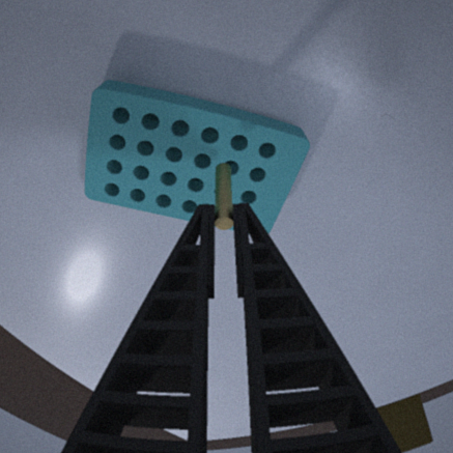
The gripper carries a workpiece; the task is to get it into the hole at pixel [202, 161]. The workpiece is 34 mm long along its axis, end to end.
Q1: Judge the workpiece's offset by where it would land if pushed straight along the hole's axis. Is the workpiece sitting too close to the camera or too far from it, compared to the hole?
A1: Too close
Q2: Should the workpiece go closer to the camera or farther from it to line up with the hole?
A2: Farther
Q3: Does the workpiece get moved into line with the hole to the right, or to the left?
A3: left
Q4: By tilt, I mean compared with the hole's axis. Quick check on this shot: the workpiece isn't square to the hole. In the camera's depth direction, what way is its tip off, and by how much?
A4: Toward the camera, 7.8°
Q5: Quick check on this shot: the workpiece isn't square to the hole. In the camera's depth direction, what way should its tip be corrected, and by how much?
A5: Away from the camera, 7.8°
